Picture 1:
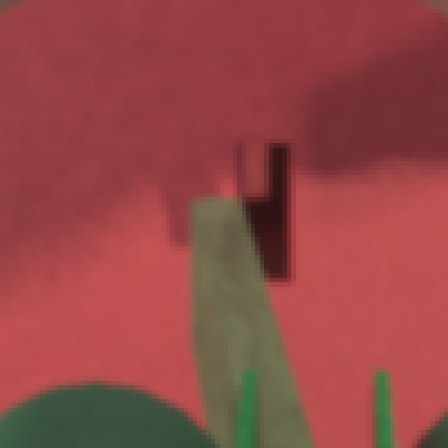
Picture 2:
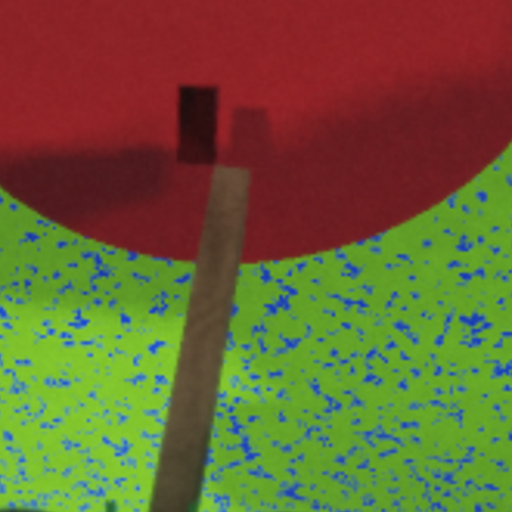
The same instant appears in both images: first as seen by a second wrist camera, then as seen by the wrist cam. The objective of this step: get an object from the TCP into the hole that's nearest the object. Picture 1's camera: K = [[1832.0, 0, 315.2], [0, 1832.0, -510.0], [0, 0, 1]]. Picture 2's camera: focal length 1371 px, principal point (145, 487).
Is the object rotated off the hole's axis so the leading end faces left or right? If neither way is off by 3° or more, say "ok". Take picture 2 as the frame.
Right

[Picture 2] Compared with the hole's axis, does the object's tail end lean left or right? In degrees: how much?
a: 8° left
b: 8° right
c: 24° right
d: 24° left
a
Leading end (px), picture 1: (214, 267)
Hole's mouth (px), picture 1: (263, 212)
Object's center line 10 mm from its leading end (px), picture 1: (227, 322)
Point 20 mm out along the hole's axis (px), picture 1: (255, 312)
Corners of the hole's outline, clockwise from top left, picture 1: (237, 144), (289, 144), (289, 281), (237, 281)
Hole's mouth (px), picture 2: (197, 127)
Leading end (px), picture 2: (229, 205)
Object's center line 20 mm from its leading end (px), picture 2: (202, 355)
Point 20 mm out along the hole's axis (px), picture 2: (198, 265)
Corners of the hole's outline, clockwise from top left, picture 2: (179, 86), (219, 87), (214, 165), (177, 165)
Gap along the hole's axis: 11.7 mm
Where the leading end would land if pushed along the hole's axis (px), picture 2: (227, 127)
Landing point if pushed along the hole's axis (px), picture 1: (222, 213)

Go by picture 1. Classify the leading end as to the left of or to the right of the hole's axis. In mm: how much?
3.1 mm left

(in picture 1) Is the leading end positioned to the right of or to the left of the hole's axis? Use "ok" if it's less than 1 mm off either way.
Left
